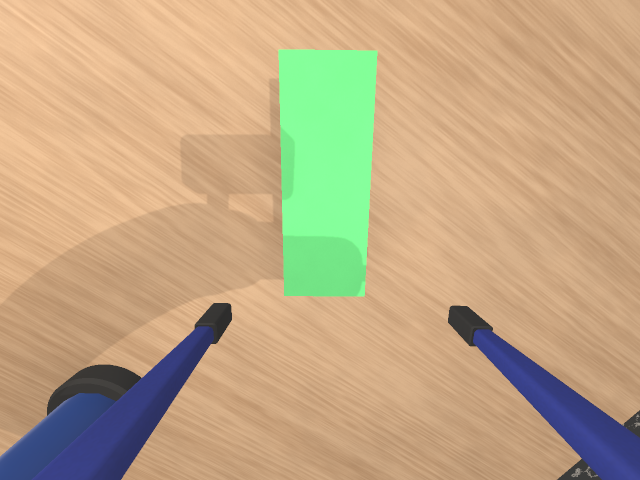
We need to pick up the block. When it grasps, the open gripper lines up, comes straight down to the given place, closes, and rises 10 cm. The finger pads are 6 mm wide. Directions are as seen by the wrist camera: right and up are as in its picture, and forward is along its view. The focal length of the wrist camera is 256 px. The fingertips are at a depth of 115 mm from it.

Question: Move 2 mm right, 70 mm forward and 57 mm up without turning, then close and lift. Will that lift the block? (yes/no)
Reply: yes
